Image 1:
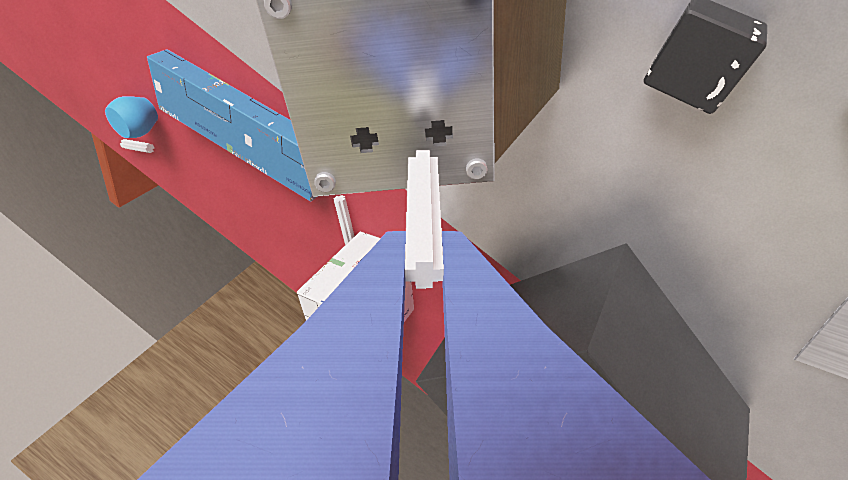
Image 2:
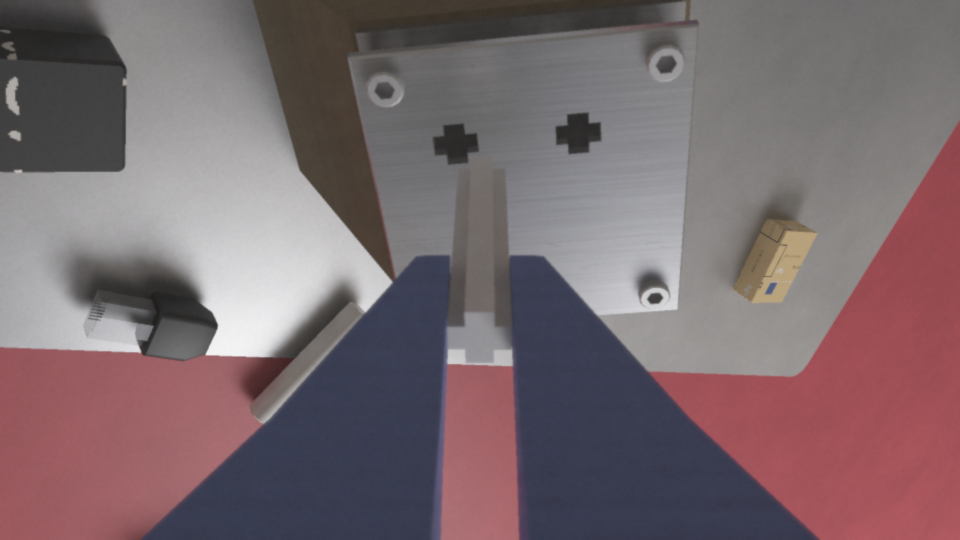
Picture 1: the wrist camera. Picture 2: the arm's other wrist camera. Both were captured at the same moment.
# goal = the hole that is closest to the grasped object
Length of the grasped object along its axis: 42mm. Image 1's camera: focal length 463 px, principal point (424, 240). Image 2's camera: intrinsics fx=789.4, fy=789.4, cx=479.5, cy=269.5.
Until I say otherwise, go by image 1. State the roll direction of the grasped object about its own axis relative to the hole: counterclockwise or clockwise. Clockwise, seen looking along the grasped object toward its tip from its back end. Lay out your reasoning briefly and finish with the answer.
Across its tip, its midline runs from (408, 162) to (437, 162)
Matched to the hole, that would run from (408, 164) to (437, 161)
So it's rolled about 6° clockwise
So: Clockwise
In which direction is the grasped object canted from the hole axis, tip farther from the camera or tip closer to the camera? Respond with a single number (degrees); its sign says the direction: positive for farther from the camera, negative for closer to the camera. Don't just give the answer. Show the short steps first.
If it were straight, the grasped object would be seen about 28° from end-on
It's seen about 32° from end-on
Its back end leans 32 - 28 = 4° farther from the camera, so its tip points closer to the camera
So: -4
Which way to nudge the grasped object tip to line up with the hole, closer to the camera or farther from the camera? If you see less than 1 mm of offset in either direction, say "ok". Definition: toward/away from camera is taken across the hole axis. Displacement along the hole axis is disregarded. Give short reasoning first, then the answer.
Image 1: tip at (422, 162), hole at (438, 133)
Image 2: tip at (481, 177), hole at (455, 144)
Let g be the gap along the axis, d the offset away from image 1's camera, and s the offset to the right in image 1
s ≈ -4.7 mm
In image 1 it looks 7.4 mm out along the axis: 0.42 g + 0.91 d + 0.04 s = 7.4
In image 2 it looks 5.2 mm out along the axis: 0.48 g - 0.87 d + 0.08 s = 5.2
Solving: g = 14.6 mm, d = 1.6 mm
So: Closer
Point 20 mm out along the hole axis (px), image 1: (440, 167)
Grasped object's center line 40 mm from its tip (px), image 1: (424, 269)
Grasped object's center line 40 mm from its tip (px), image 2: (479, 329)
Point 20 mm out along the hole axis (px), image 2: (452, 205)
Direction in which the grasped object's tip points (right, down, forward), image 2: [0.01, -0.56, 0.83]
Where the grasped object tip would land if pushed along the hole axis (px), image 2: (481, 135)
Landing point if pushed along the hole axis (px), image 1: (423, 139)
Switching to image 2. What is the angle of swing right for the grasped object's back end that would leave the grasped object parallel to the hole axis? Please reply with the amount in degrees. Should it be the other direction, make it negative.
1
